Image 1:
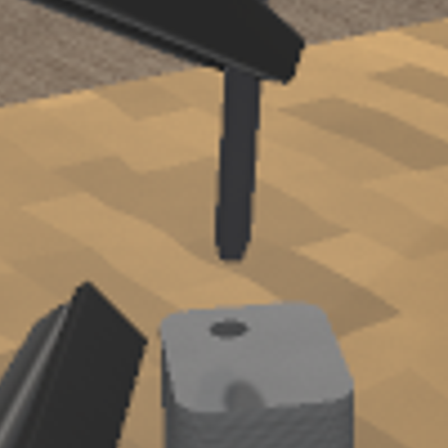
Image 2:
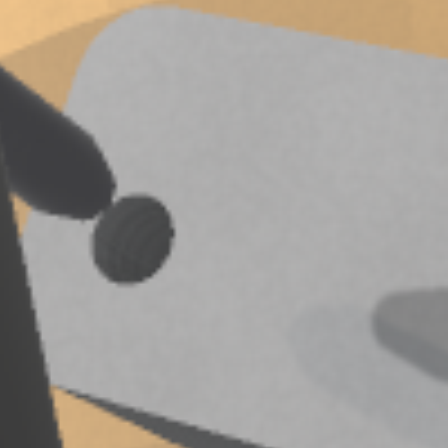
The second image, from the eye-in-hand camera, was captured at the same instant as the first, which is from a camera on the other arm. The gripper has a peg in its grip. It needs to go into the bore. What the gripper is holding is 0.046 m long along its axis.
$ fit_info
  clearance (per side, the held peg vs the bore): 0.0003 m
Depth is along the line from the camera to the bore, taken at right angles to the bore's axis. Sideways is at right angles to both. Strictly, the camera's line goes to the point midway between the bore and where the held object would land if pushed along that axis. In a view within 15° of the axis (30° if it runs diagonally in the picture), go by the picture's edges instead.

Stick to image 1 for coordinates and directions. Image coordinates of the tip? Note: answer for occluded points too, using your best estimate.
x=231, y=258

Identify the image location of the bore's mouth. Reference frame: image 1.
x=228, y=329

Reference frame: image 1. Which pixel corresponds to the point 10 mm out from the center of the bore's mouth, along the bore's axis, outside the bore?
x=227, y=273

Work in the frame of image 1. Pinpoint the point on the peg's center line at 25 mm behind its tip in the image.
x=241, y=104

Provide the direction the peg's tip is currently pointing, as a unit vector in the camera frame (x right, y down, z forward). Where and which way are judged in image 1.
[-0.09, 0.97, 0.21]

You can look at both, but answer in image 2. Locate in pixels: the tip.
x=89, y=192

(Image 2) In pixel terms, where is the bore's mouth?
x=132, y=239

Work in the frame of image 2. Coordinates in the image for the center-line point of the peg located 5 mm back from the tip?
x=47, y=160

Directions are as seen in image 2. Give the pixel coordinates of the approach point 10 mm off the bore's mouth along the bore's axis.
x=60, y=197

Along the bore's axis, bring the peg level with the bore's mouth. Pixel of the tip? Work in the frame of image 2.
x=195, y=255

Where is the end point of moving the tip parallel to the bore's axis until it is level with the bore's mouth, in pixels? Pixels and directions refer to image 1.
x=232, y=342

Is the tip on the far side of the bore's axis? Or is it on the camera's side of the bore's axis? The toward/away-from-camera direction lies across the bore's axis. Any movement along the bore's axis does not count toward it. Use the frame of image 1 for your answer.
Camera's side

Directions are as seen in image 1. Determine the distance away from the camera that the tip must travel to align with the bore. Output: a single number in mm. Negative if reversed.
5

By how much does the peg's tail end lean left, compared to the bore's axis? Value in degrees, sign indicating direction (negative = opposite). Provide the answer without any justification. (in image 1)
-4.7

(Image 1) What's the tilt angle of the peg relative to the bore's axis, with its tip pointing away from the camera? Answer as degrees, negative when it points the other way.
-6.1

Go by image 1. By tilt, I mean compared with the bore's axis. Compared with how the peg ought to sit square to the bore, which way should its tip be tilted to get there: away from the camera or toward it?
Away from the camera
